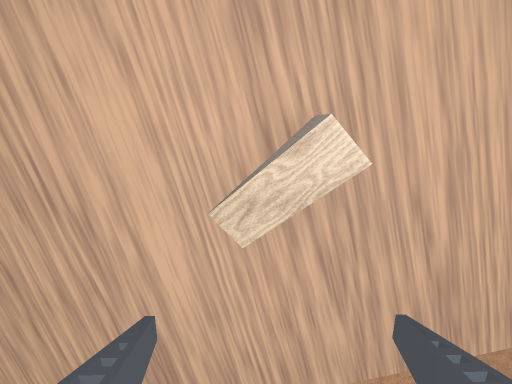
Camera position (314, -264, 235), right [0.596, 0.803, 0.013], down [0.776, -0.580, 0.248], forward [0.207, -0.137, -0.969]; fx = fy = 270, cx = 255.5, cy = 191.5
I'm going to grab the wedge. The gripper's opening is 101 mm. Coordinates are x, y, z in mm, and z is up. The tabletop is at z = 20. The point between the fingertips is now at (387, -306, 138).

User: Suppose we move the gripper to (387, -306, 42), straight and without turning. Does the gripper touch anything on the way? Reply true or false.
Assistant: false
